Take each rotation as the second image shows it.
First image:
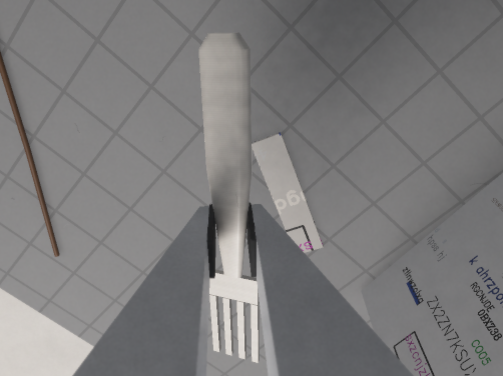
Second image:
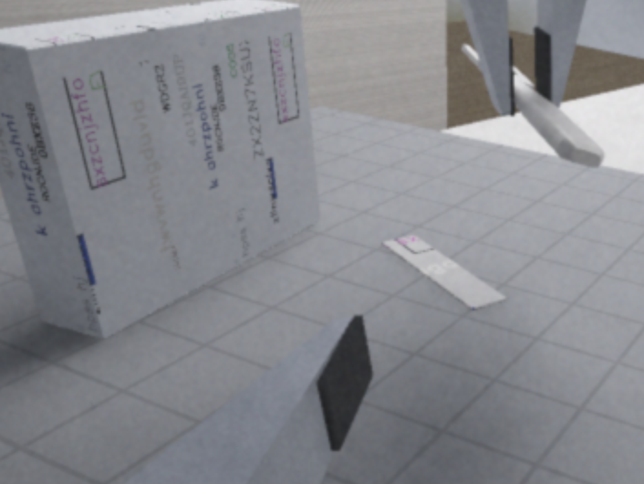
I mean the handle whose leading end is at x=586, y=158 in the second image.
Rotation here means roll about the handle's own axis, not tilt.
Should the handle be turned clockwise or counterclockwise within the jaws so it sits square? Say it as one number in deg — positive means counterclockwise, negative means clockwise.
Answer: 23.2
